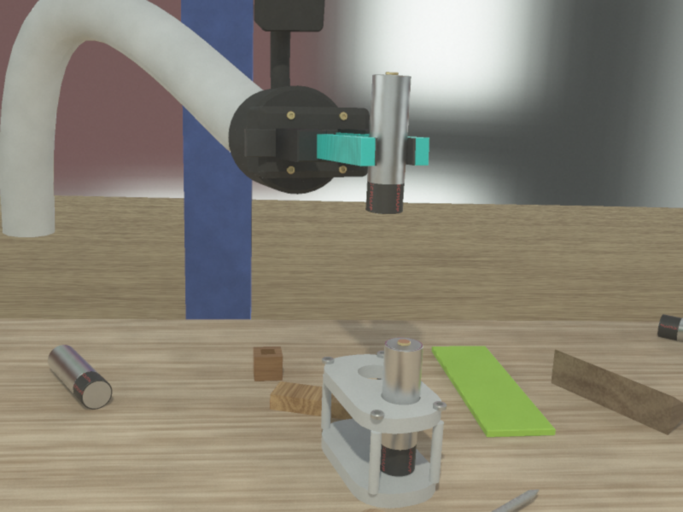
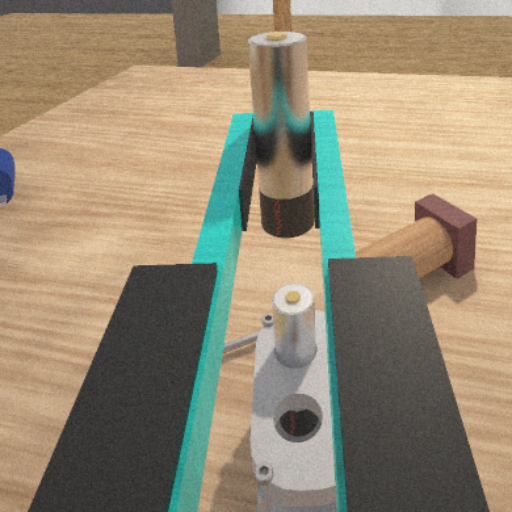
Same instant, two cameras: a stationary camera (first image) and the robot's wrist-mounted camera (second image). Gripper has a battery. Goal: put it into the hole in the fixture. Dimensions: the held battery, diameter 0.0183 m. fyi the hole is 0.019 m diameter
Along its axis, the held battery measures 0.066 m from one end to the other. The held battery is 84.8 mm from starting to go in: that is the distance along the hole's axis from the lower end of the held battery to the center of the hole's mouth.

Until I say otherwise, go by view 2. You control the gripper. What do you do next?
It's lined up and straight, so guide it straight in.
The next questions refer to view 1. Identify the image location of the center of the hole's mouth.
(375, 372)
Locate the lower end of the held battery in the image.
(384, 211)
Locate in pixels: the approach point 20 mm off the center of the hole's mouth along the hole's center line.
(377, 335)
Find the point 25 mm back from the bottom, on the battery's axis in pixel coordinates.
(387, 160)
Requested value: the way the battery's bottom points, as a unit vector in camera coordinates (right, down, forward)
[-0.04, 0.97, 0.24]
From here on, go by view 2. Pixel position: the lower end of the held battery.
(288, 222)
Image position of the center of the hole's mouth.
(298, 416)
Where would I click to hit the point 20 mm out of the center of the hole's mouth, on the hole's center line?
(295, 374)
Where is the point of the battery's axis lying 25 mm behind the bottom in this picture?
(284, 155)
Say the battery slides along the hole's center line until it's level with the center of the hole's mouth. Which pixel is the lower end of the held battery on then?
(298, 417)
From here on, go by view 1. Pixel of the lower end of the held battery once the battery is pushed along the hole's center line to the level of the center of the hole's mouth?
(375, 372)
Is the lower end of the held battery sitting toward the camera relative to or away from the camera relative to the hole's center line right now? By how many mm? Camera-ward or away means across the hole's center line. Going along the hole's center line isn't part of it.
0.0 mm
